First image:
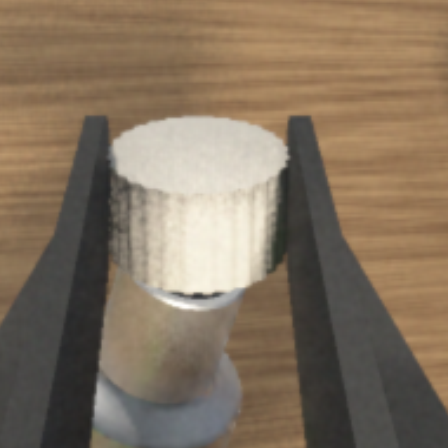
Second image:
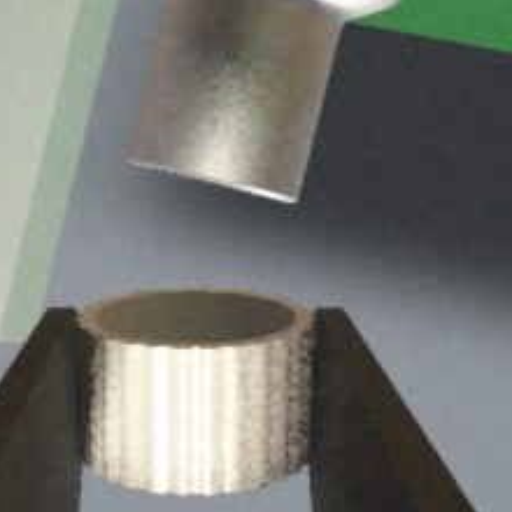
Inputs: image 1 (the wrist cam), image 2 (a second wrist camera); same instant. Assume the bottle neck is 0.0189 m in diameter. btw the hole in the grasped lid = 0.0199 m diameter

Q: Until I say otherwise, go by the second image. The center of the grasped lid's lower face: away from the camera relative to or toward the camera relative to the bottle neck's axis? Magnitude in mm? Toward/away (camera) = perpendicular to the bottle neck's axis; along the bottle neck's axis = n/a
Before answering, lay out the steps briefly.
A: The second image: leading end at [195, 315], bottle neck at [211, 182]
The first image: leading end at [198, 247], bottle neck at [186, 262]
Let g be the gap along the axis, d the offset away from the second image's camera, and s the offset to the right in the second image
s ≈ 1.8 mm
In the second image it looks 13.0 mm out along the axis: 1.0 g + 0.02 d = 13.0
In the first image it looks 2.4 mm out along the axis: 0.78 g + 0.61 d - 0.13 s = 2.4
Solving: g = 13.3 mm, d = -12.6 mm
Answer: Toward, 12.6 mm

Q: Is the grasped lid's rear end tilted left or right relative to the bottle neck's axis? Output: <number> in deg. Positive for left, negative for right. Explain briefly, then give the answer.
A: Leading end at [195, 315]
10 mm back along its center line: [195, 412]
If it were straight, that would be at [170, 413]
The difference has a component of 23.9 px right
At about 10.11 px/mm, that's 23.9 / 10.11 = 2.4 mm
Its rear end leans asin(2.4 / 10) = 14° that way, so its leading end points left
Answer: -14

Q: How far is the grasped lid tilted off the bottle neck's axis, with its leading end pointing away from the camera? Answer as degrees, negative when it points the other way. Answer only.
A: -10
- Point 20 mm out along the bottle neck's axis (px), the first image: [221, 154]
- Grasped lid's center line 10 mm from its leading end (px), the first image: [198, 179]
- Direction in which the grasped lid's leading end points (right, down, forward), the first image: [0.00, 0.92, 0.39]
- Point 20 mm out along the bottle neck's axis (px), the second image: [165, 362]
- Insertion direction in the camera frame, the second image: [0.24, -0.97, -0.04]
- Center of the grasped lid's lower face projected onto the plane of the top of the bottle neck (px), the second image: [228, 184]
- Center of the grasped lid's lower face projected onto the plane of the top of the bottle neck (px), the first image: [174, 319]
